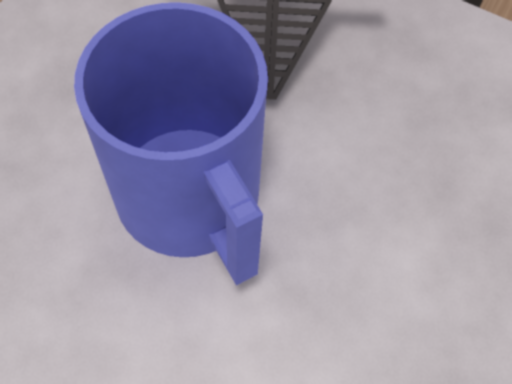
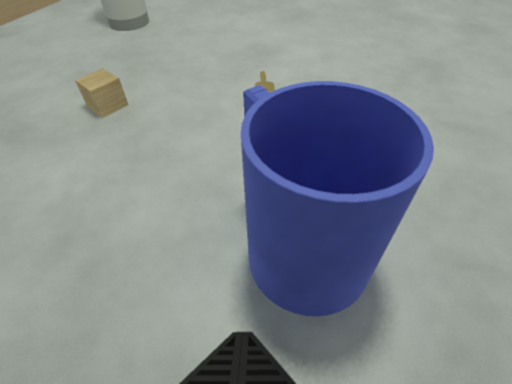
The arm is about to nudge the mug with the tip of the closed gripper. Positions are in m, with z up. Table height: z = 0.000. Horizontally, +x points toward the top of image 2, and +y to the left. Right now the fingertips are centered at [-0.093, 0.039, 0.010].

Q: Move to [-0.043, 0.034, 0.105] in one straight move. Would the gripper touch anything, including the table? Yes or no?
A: Yes
